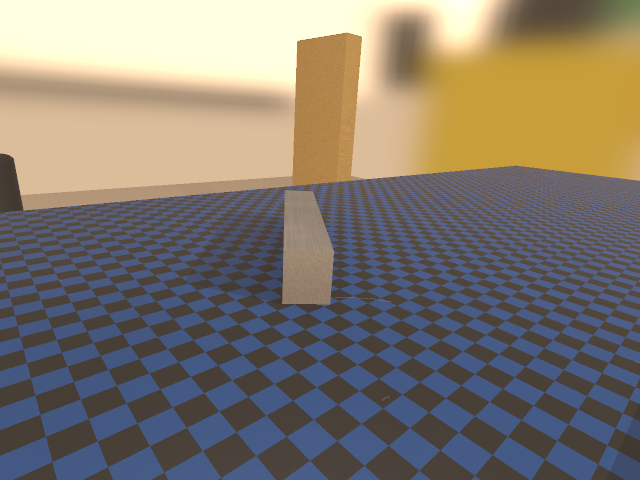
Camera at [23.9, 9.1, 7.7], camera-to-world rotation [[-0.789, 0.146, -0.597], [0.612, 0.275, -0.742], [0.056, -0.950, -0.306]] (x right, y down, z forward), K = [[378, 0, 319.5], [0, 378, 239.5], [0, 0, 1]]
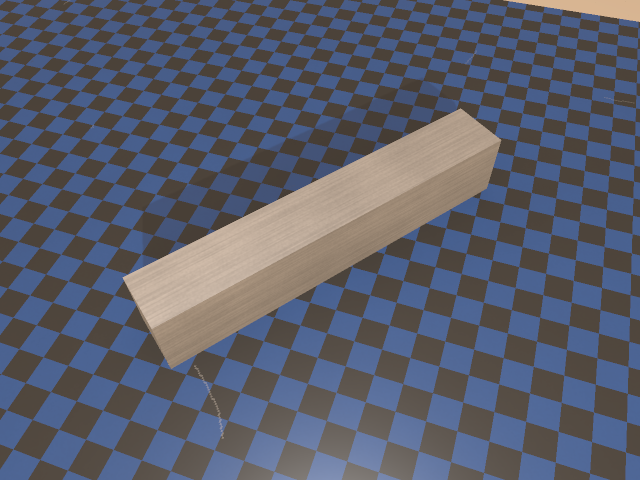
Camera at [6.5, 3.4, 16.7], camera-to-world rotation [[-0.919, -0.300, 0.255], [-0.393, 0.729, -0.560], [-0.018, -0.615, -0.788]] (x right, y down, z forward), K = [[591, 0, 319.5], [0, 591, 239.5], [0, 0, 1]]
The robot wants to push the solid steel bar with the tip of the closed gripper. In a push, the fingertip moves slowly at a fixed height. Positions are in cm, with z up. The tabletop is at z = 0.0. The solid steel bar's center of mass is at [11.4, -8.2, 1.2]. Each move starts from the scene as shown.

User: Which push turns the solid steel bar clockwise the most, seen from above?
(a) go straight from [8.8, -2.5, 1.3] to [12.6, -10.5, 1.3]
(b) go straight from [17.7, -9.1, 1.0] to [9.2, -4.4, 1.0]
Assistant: (a)

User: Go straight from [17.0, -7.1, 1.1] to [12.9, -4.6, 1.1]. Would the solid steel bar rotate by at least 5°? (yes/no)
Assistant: yes

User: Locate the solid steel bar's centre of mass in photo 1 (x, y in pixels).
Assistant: [301, 232]

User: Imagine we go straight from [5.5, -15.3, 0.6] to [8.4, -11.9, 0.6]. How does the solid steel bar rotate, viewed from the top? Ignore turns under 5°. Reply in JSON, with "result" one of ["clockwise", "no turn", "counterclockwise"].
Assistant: {"result": "no turn"}

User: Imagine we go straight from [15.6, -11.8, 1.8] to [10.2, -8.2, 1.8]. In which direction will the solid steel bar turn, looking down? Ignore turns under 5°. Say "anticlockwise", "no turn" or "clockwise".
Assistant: clockwise

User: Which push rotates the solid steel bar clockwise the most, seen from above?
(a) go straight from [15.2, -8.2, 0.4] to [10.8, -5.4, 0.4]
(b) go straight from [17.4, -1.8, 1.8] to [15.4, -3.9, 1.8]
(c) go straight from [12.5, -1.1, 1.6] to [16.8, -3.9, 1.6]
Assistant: (c)

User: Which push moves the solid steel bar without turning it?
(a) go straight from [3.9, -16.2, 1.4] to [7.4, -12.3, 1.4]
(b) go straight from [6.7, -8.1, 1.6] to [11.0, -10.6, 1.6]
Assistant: (a)

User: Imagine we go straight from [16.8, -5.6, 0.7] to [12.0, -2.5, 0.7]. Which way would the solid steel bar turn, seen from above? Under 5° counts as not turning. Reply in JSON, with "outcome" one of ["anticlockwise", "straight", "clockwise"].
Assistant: {"outcome": "anticlockwise"}

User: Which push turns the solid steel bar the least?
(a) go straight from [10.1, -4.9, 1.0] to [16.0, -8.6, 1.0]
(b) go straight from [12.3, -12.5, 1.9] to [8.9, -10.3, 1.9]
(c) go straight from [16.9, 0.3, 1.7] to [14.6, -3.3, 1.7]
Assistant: (c)
